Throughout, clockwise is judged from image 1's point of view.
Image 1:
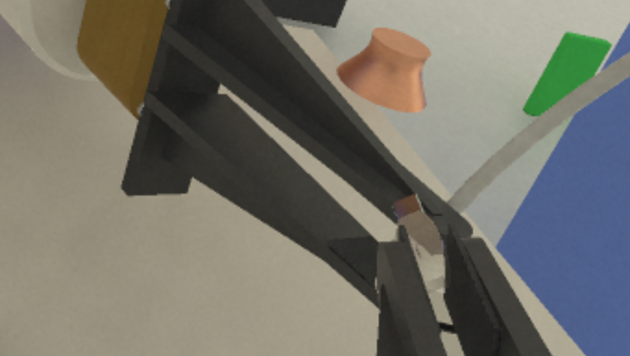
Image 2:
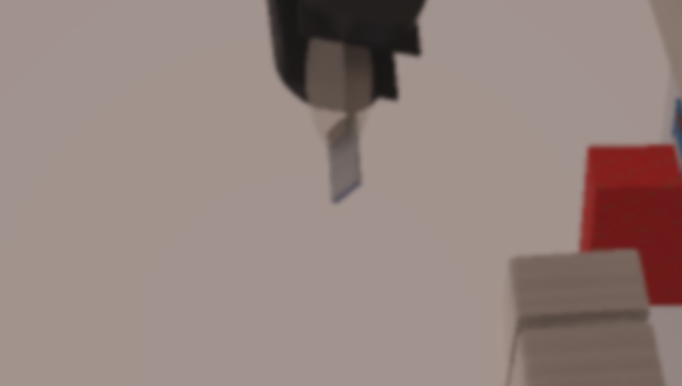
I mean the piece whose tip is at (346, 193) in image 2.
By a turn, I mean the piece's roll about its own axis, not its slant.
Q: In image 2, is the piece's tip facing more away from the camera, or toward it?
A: toward

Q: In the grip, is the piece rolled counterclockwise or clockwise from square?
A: counterclockwise
